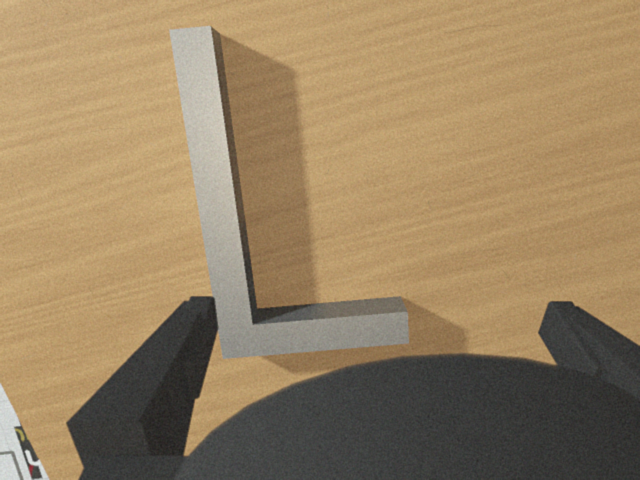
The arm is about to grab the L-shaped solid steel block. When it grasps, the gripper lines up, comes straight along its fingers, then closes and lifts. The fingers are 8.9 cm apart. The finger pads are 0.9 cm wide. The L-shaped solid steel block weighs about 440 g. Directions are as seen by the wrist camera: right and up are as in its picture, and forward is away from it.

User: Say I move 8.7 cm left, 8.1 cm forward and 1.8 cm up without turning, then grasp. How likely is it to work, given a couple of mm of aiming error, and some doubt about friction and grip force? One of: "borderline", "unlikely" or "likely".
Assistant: likely

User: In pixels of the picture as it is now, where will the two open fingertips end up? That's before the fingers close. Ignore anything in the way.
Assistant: (63, 245) and (263, 247)

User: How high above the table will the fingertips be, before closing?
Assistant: 0.6 cm

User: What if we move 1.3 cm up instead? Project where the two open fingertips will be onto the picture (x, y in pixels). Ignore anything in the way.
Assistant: (217, 265) and (542, 270)
